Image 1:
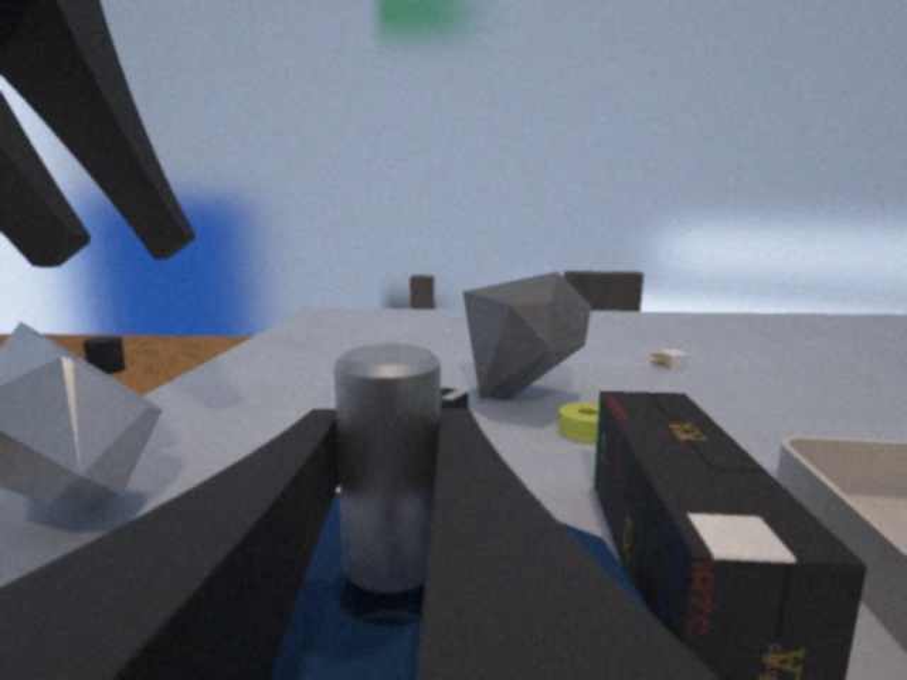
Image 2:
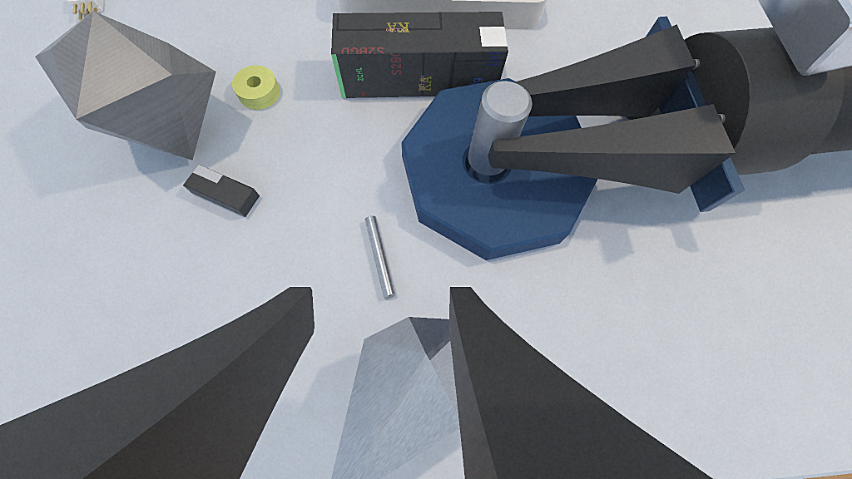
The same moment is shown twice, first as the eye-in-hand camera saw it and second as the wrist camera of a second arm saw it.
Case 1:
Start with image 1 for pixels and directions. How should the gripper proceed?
It's lined up and straight, so push it straight in.
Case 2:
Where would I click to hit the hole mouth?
[395, 581]
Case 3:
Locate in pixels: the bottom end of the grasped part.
[392, 566]
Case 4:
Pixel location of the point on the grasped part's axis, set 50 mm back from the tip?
[388, 368]
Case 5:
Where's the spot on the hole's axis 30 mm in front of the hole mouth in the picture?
[392, 467]
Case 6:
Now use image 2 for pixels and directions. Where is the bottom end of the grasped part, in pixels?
[487, 159]
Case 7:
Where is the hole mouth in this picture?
[487, 161]
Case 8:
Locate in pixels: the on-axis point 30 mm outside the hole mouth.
[497, 131]
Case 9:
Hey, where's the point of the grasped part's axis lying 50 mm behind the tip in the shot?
[506, 103]
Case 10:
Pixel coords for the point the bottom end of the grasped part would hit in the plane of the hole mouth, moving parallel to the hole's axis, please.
[486, 162]
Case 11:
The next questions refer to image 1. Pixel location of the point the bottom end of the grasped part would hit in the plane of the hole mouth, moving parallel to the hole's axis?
[393, 580]
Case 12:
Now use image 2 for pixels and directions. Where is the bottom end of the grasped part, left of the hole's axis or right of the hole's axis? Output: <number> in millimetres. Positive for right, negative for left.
-0.2
